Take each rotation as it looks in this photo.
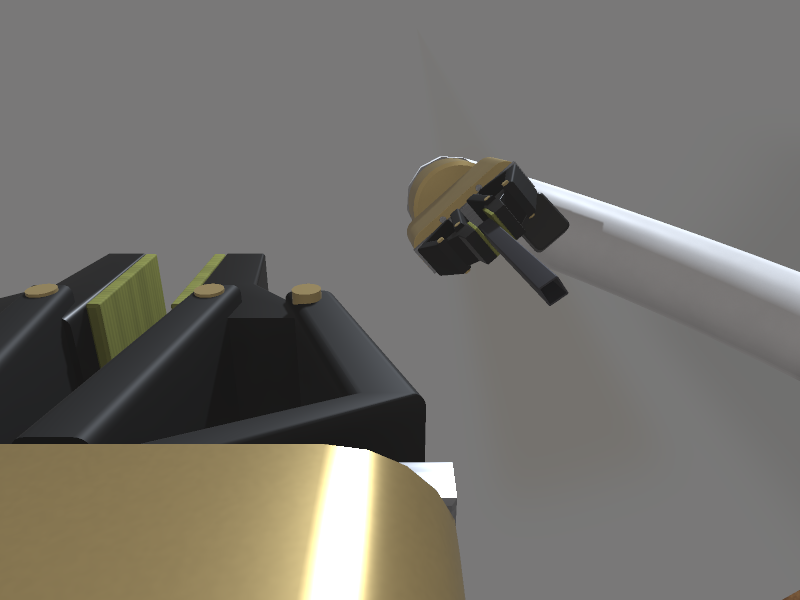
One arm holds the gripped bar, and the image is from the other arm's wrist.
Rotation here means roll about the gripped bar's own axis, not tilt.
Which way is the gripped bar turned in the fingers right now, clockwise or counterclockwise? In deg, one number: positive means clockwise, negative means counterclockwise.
5
